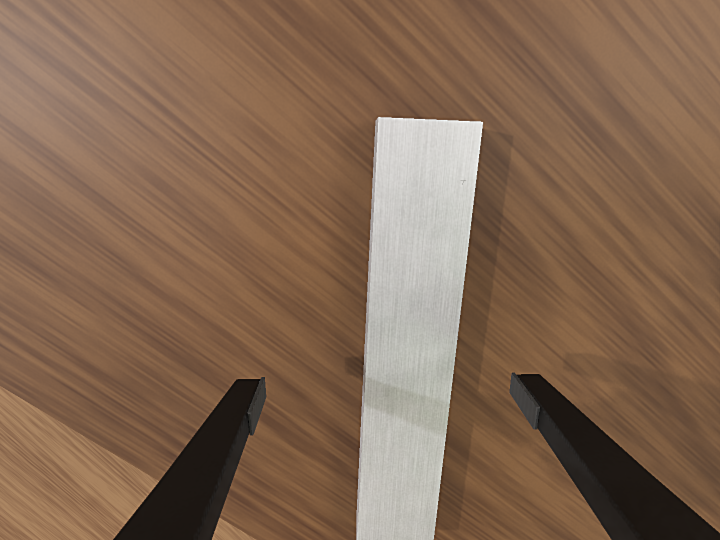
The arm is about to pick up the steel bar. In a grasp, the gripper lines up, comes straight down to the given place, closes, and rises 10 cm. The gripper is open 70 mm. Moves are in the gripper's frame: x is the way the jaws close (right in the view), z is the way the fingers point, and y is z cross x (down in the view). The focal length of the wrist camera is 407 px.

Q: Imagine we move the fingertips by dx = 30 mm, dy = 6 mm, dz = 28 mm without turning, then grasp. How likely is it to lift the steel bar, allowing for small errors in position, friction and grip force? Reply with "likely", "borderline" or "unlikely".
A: borderline
